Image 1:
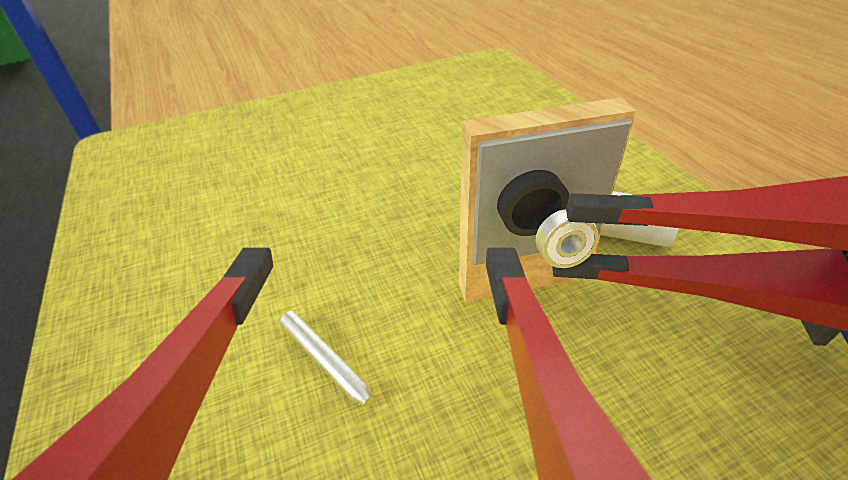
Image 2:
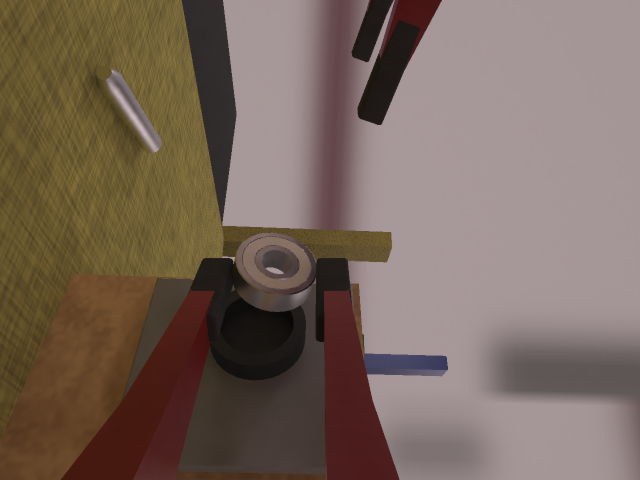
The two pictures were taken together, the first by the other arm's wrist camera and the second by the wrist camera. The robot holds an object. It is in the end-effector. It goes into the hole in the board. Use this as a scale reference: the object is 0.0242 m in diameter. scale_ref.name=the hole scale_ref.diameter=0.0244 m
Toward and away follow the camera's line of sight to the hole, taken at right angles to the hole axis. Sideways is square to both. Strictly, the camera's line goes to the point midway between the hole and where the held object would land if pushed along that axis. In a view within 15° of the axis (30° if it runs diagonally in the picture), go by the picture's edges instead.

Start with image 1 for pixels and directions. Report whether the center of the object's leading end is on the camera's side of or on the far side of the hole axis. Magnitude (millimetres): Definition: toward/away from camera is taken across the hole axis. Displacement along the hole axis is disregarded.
Camera's side, 4 mm
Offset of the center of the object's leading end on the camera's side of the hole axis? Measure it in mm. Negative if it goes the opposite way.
4
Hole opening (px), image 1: (536, 209)
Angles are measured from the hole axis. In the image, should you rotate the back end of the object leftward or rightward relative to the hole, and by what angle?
Leftward, 5°
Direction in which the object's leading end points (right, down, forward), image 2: [-0.25, 0.69, 0.68]
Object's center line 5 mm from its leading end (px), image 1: (568, 240)
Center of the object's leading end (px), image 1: (562, 234)
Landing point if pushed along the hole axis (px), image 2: (273, 325)
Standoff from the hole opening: 24 mm
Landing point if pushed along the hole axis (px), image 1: (540, 200)
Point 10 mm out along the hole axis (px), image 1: (545, 223)
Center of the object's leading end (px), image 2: (272, 279)
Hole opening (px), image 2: (257, 322)
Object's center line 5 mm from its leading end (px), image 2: (275, 268)
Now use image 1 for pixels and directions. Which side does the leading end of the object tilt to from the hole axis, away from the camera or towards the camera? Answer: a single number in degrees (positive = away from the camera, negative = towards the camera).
10
